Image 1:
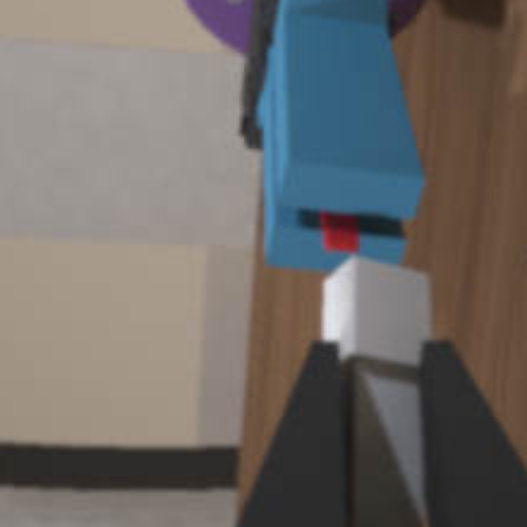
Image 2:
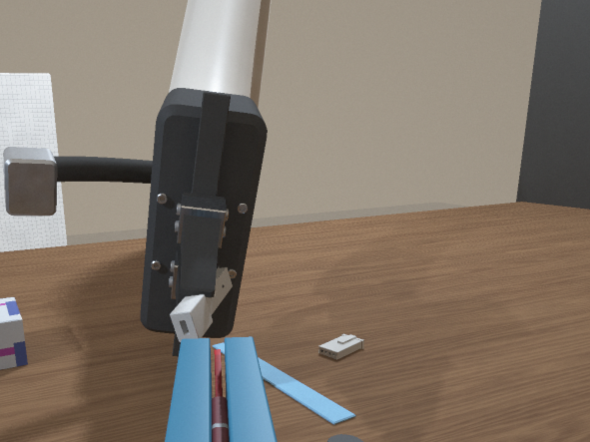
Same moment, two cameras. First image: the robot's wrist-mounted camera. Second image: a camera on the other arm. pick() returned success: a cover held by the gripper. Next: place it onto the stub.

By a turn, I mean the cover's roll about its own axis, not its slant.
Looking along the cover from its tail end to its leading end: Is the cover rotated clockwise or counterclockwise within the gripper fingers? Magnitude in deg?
Clockwise, 25°

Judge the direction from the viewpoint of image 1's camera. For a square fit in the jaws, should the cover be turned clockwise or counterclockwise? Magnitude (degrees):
Counterclockwise, 25°

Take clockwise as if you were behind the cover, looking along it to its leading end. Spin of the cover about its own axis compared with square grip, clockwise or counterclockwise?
Clockwise

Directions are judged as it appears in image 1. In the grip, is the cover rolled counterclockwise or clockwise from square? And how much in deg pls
Clockwise, 25°
